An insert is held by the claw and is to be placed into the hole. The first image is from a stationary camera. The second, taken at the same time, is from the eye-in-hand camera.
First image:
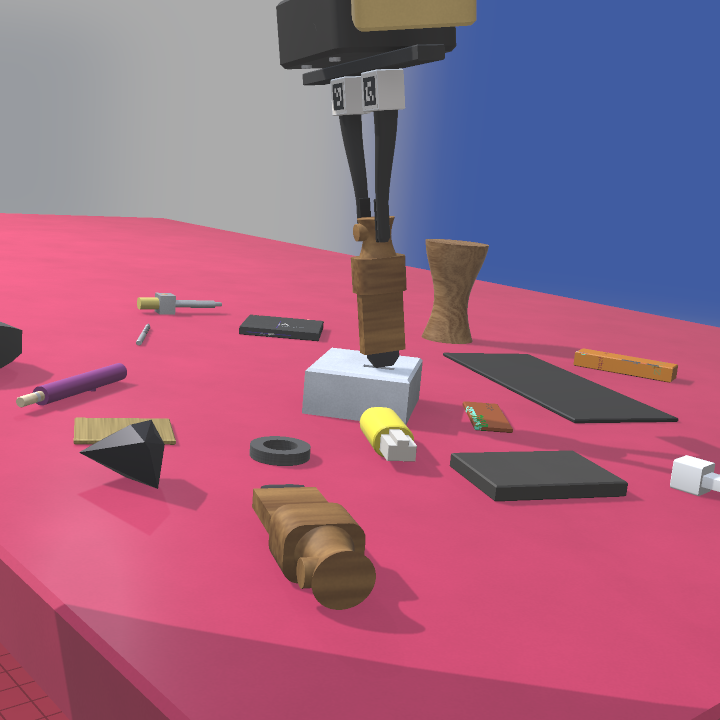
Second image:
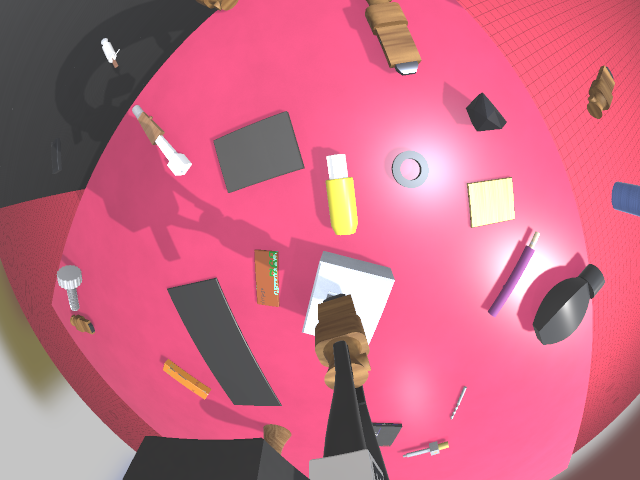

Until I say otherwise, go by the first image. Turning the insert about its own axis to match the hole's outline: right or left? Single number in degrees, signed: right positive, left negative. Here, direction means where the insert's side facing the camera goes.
-32

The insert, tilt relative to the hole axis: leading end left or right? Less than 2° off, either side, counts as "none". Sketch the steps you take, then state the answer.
Leading end at [383, 366]
50 mm back along its center line: [378, 263]
If it were straight, that would be at [393, 263]
The difference has a component of 14.8 px left
At about 2.11 px/mm, that's 14.8 / 2.11 = 7.0 mm
Its tail end leans asin(7.0 / 50) = 8° that way, so its leading end points right
Answer: Right

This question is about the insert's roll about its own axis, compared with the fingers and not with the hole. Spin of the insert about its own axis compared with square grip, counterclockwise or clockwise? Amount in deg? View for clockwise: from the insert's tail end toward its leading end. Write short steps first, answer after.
Across its leading end, its midline runs from [375, 367] to [392, 364]
Square in the fingers, that would run from [375, 367] to [391, 364]
So it's rolled about 2° clockwise
Answer: 2° clockwise

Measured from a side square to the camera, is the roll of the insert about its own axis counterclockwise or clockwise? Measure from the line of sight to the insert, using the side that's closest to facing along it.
Counterclockwise

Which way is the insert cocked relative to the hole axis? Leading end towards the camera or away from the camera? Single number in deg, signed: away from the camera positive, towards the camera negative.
1
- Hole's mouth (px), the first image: [378, 367]
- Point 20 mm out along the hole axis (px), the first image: [382, 326]
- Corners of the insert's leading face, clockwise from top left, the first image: [373, 366], [390, 364], [393, 365], [376, 368]
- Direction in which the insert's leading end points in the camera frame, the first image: [0.06, 0.97, 0.21]
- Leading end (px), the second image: [334, 297]
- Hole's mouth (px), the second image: [338, 298]
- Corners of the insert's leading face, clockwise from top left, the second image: [327, 297], [340, 293], [342, 297], [329, 301]
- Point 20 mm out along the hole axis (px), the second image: [336, 314]
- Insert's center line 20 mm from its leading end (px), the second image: [337, 313]
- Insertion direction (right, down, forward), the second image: [0.14, -0.27, 0.95]
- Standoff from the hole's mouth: 0.8 mm
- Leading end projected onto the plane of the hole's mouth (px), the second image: [335, 297]
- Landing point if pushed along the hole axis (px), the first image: [383, 367]

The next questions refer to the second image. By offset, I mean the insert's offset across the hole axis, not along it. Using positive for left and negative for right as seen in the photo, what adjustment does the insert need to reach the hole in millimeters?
-2.2 mm

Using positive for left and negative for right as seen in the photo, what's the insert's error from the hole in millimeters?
+2.2 mm
